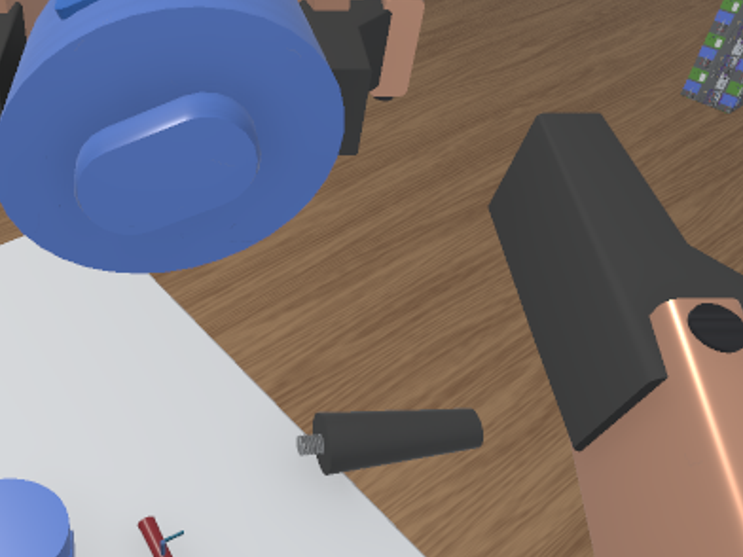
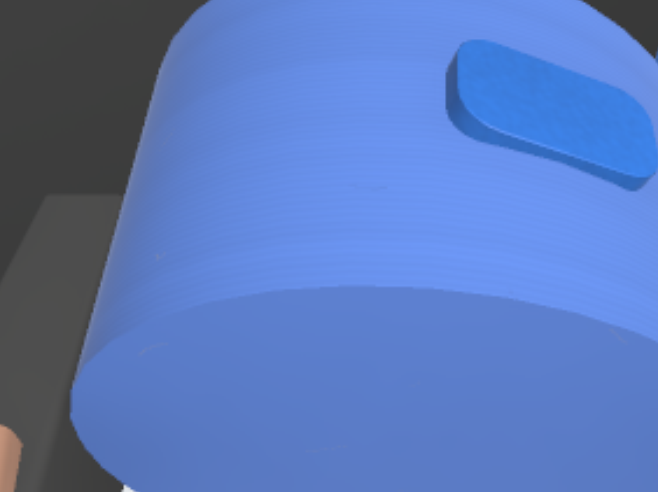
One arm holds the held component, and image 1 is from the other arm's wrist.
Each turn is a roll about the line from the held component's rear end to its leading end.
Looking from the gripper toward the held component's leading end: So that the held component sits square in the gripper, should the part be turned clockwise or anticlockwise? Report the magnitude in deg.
24 degrees anticlockwise
